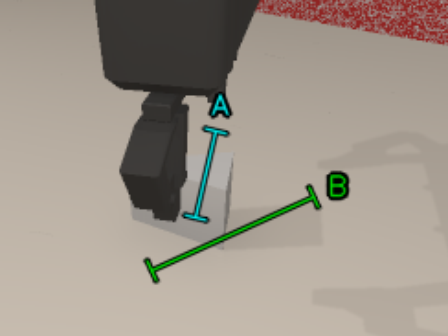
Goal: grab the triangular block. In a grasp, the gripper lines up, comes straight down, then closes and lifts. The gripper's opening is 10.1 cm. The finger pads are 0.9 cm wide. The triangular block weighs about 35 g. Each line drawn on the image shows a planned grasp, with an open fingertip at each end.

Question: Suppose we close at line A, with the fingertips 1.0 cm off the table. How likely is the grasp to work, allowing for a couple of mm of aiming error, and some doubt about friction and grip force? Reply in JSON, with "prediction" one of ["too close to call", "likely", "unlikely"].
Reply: {"prediction": "unlikely"}
